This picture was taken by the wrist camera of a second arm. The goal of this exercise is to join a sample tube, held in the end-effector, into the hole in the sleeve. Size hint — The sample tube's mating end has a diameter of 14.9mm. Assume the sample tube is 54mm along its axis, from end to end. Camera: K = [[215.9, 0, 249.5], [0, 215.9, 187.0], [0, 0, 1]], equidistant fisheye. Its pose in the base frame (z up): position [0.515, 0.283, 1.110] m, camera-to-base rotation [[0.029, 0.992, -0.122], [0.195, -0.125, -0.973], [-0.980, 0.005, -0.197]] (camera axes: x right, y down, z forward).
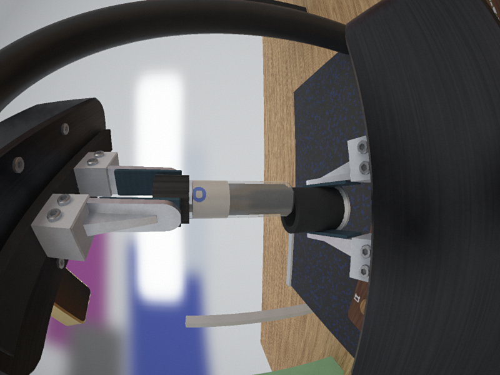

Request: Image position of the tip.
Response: [287, 198]

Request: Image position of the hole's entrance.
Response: [288, 210]

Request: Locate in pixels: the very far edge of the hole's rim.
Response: [282, 210]

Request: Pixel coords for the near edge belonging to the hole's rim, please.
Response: [295, 210]

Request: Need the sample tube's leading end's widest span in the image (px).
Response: 31 px

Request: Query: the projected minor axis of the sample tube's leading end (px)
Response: 14 px

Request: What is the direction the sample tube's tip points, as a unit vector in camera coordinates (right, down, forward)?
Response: [0.96, 0.01, 0.29]

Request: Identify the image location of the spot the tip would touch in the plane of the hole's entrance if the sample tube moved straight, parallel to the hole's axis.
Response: [294, 198]

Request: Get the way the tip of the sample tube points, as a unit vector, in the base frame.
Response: [0.00, -0.10, -1.00]

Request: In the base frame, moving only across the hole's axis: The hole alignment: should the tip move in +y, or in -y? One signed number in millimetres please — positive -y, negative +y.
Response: 7.4

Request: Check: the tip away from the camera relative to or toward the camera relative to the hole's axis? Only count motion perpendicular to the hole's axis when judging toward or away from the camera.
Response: toward

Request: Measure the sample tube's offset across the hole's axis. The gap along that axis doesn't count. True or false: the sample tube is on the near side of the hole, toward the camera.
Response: True

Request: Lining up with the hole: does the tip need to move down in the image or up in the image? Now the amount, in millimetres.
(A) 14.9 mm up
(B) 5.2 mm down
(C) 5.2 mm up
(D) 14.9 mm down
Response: B

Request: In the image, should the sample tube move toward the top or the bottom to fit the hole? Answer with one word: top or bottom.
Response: bottom

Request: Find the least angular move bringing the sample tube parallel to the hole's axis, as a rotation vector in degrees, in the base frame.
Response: [3, 0, 0]
